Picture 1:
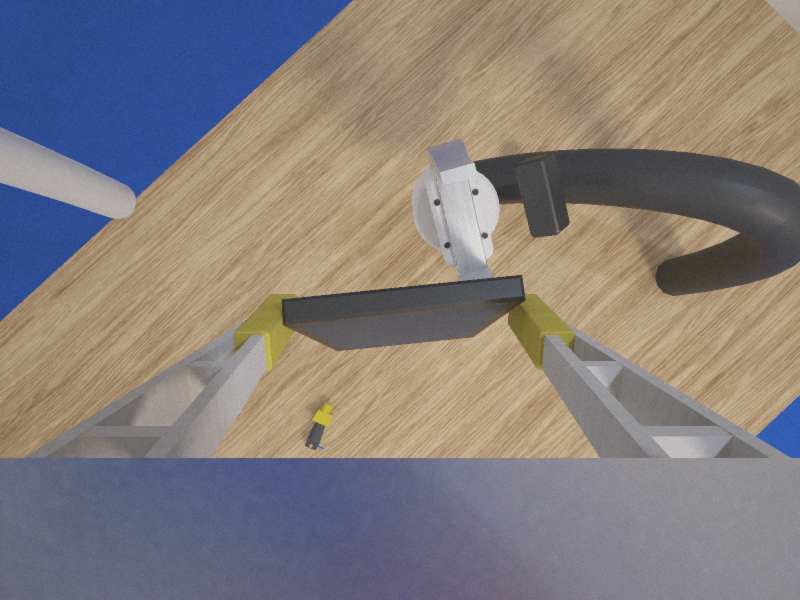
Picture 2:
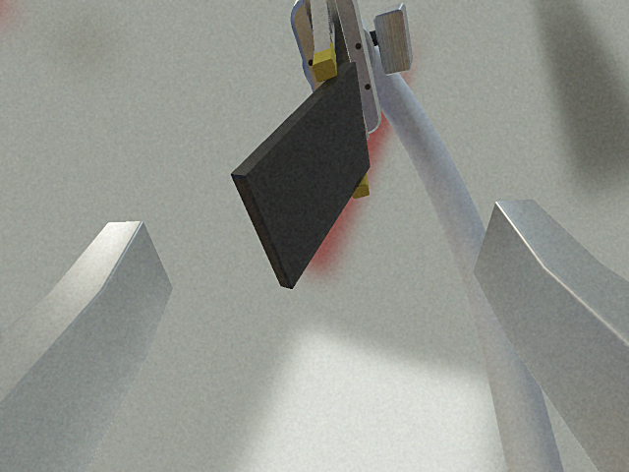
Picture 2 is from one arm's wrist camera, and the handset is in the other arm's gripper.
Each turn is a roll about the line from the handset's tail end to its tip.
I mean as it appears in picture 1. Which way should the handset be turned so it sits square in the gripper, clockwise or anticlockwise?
clockwise

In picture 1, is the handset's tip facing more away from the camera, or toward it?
away
